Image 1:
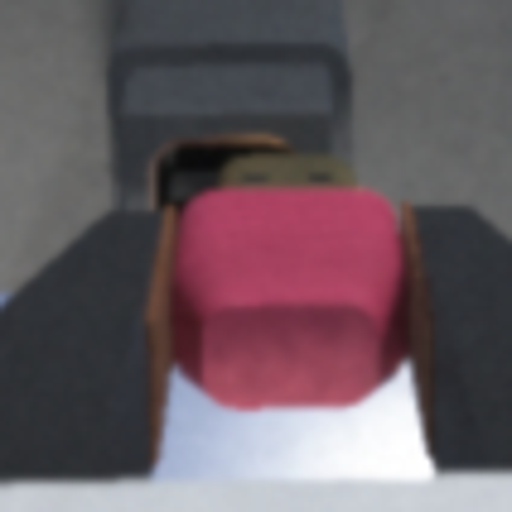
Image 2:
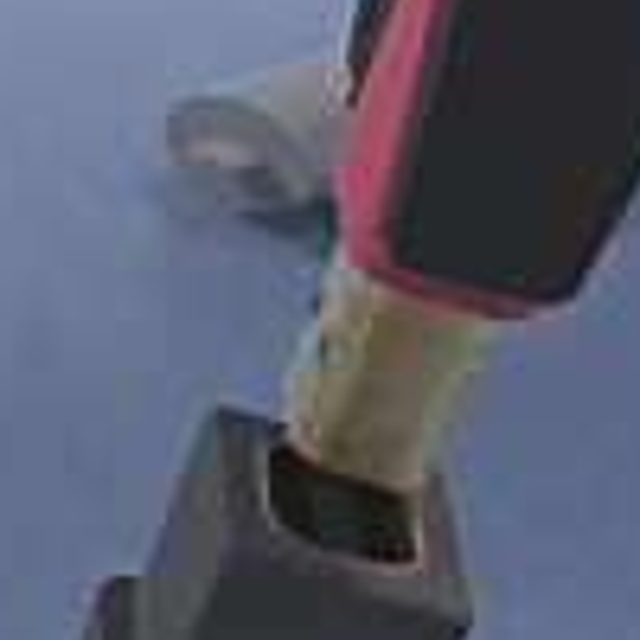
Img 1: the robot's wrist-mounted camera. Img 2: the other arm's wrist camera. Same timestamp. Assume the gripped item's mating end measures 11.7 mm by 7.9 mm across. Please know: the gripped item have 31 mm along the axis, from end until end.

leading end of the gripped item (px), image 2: x=351, y=436
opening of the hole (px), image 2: x=340, y=506
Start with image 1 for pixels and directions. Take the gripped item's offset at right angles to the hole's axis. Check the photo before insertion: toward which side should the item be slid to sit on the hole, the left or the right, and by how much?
The left, 5 mm
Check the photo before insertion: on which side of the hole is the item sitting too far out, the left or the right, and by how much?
The right, 5 mm
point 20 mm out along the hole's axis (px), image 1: x=220, y=281
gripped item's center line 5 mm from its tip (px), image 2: x=384, y=357
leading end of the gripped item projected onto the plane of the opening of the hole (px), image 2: x=339, y=465
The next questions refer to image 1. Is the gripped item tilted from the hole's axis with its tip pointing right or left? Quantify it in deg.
0 degrees
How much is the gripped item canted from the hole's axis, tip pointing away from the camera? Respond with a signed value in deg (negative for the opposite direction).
0
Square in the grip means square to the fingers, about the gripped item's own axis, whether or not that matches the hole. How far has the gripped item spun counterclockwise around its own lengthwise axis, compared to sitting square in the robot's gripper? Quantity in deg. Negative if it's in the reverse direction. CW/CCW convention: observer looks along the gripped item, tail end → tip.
0
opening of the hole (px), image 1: x=226, y=188
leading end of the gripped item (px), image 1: x=288, y=199
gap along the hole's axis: 2 mm
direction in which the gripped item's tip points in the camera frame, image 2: [-0.30, 0.81, 0.50]
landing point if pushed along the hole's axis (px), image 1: x=288, y=191
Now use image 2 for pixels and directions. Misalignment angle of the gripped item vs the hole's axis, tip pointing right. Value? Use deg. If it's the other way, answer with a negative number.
0
